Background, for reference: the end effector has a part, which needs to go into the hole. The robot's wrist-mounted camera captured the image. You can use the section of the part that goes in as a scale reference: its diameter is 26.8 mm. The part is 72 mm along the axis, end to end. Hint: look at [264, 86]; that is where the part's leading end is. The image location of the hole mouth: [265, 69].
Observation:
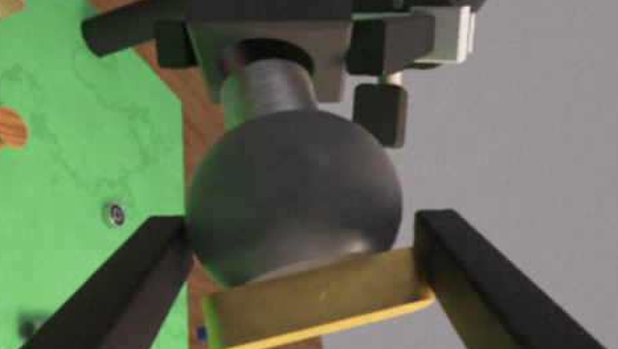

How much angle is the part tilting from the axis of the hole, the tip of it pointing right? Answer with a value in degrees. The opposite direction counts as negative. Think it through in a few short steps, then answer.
Tip at [264, 86]
50 mm back along its center line: [304, 246]
If it were straight, that would be at [264, 251]
The difference has a component of 39.6 px right
At about 3.82 px/mm, that's 39.6 / 3.82 = 10.4 mm
Its back end leans asin(10.4 / 50) = 12° that way, so its tip points left
So: -12
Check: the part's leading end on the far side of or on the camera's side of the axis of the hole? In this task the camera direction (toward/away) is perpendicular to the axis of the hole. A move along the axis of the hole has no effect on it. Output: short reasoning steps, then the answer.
Tip at [264, 86], hole at [265, 69]
Gap along the axis ≈ 7.9 mm
Pushed straight in, it lands at [264, 63]
Its miss has a component of 6.4 px towards the camera
Scale that way ≈ 1.95 px/mm
Offset = 6.4 / 1.95 = 3.3 mm
So: Camera's side
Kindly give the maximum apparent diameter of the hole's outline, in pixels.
96 px
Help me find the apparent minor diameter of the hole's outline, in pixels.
55 px
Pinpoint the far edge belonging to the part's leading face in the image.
[264, 108]
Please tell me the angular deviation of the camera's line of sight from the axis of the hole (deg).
56°
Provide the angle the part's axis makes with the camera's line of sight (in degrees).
58°
